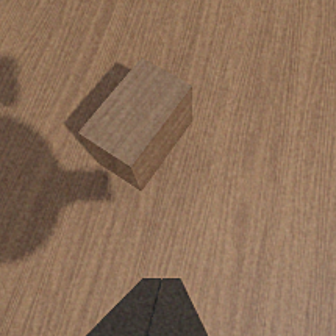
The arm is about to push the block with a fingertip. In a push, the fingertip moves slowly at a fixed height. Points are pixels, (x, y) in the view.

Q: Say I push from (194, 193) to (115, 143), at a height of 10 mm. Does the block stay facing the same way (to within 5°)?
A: No.
